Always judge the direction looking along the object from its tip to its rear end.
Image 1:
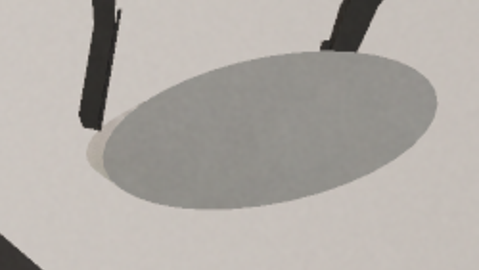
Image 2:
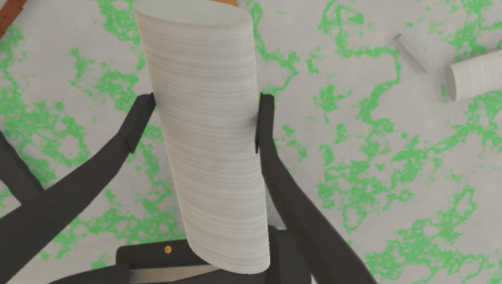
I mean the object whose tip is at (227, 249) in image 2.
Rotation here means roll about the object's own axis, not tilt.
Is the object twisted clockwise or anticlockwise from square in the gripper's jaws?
anticlockwise

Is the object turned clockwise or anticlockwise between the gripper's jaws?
anticlockwise
